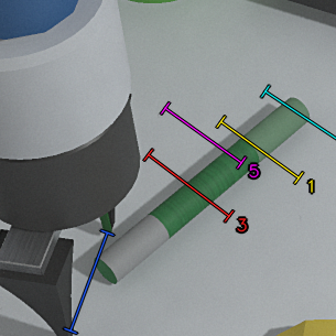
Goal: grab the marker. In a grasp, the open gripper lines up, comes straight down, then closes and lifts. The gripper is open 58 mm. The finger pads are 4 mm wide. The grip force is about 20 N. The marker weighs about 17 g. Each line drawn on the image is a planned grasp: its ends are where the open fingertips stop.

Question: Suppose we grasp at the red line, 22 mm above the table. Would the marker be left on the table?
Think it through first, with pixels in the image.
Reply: Open fingertips: (148, 154) and (229, 216)
Way in: clear.
Between the pads: nothing. They close 6 mm short of it.
Answer: Yes.
